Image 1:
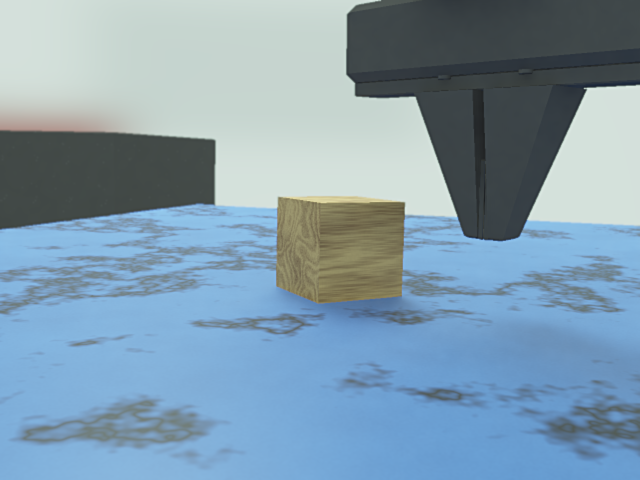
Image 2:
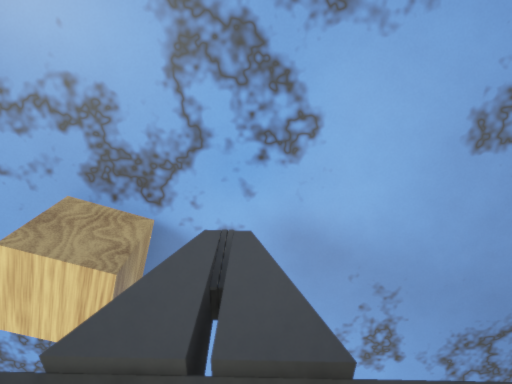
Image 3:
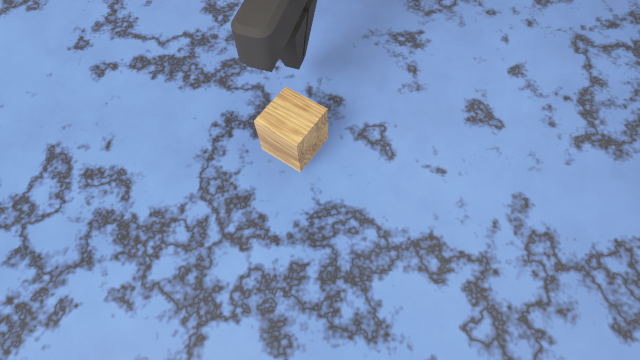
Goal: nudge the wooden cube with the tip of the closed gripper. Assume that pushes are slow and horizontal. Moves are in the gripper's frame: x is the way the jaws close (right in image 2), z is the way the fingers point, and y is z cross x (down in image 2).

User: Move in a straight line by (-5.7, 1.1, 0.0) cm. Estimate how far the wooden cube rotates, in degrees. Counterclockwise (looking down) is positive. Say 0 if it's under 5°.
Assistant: 26

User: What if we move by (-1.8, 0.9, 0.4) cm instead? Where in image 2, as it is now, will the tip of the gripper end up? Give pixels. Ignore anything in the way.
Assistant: (185, 256)

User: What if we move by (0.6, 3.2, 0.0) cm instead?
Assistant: (244, 306)
